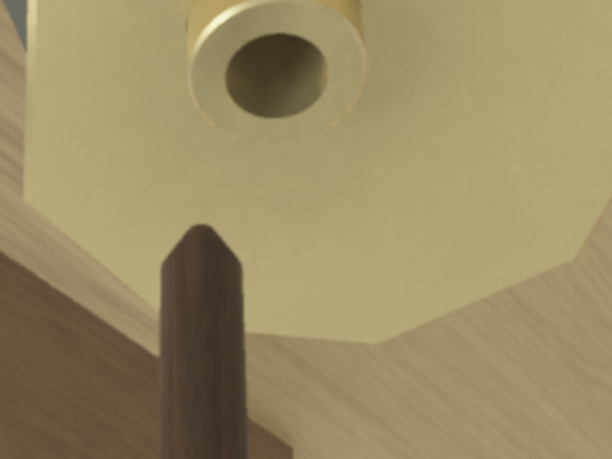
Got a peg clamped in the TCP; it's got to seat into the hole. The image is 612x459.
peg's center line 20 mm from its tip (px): [202, 402]
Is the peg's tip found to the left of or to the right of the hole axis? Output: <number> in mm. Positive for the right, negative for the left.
-7.8
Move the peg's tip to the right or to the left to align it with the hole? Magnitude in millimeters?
right, 7.8 mm
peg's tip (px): [201, 234]
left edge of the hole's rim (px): [225, 79]
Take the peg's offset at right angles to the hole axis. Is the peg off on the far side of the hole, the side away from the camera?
Yes
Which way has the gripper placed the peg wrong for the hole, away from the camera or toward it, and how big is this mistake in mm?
Away from the camera, 8.1 mm.
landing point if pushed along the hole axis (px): [200, 145]
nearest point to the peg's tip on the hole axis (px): [281, 168]
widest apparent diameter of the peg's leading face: 30 px
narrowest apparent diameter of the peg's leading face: 21 px
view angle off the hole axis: 39°
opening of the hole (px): [276, 77]
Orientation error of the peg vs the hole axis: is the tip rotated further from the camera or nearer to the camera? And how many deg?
nearer, 1°
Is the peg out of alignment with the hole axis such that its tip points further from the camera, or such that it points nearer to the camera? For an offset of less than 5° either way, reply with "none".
none
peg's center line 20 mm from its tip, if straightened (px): [201, 400]
